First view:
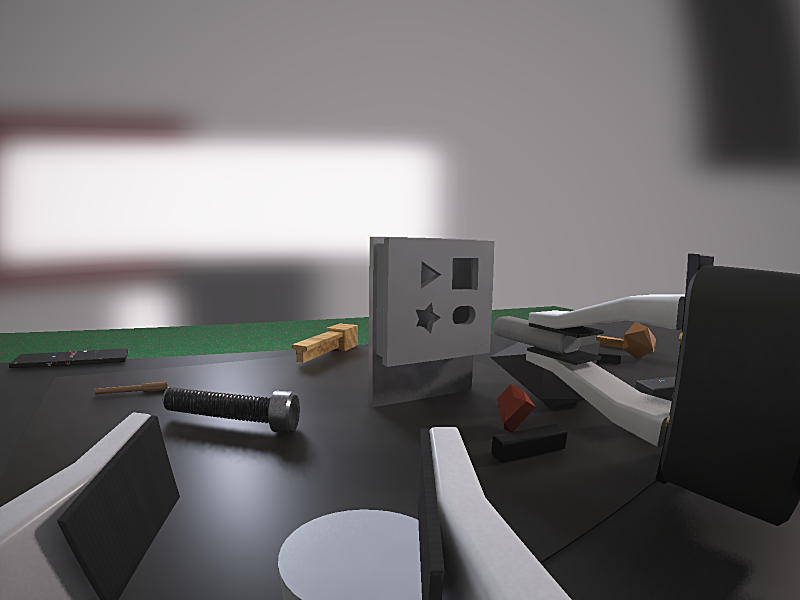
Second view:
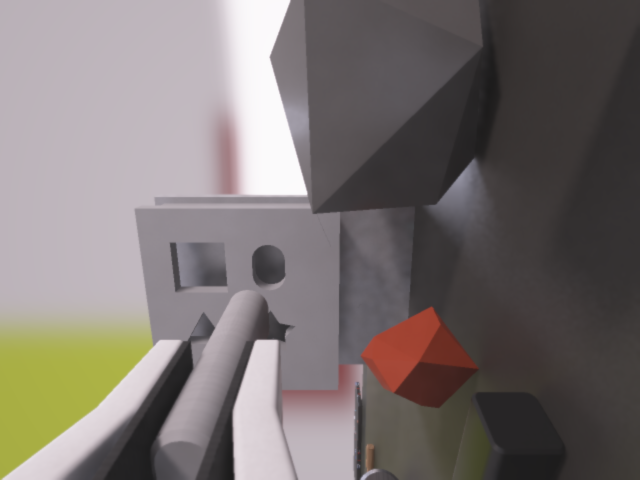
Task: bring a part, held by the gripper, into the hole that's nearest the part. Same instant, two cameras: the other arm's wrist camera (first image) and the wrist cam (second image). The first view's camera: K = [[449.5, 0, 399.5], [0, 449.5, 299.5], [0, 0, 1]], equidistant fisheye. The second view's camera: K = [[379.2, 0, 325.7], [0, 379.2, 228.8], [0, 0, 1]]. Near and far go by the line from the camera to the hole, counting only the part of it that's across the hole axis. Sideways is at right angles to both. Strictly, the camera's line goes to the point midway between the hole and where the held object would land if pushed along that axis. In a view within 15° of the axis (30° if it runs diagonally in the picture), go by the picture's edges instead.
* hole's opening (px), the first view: (464, 315)
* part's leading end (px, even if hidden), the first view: (503, 325)
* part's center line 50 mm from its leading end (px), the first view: (564, 341)
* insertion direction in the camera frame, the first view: [-0.48, -0.12, 0.87]
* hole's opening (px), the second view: (268, 267)
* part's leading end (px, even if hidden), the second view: (250, 315)
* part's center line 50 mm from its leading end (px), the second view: (196, 452)
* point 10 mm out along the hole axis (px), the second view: (264, 277)
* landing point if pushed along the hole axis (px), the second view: (269, 267)
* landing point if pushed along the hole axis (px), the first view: (464, 315)

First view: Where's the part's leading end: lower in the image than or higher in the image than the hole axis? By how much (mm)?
lower, 0.2 mm

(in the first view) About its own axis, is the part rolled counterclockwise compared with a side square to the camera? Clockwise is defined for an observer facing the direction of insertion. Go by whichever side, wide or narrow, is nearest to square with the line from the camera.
yes
